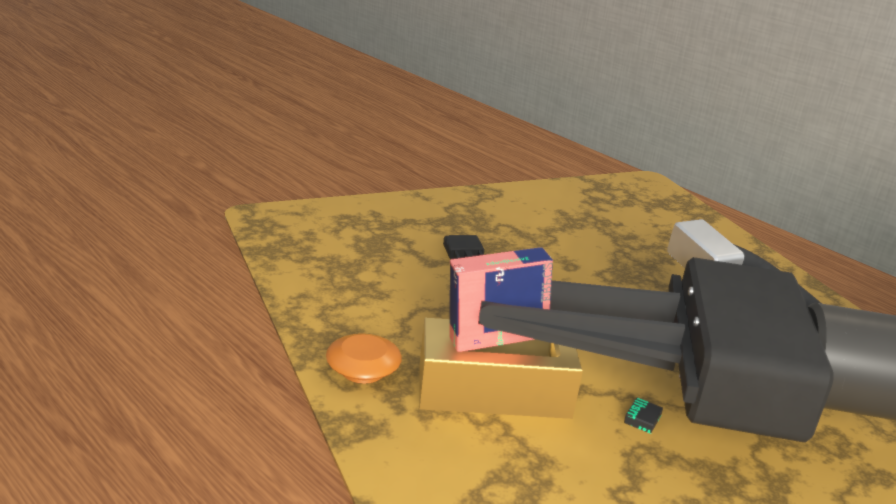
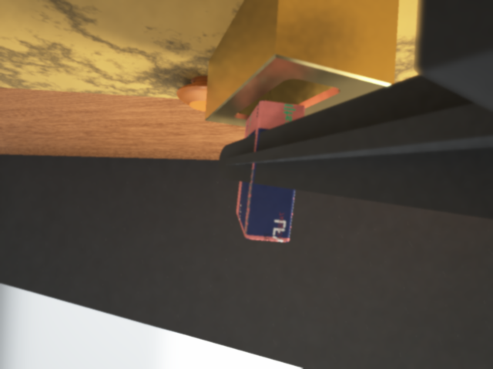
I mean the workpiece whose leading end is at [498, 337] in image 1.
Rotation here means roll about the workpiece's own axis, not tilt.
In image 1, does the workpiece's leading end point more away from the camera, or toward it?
Away
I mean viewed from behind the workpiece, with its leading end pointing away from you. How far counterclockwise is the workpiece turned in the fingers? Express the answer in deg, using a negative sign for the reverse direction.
25.2
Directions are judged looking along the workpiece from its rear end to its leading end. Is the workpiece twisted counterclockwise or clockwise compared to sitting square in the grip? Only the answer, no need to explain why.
Counterclockwise
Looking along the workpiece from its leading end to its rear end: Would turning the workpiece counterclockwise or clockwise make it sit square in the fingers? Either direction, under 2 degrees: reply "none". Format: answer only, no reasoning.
Counterclockwise
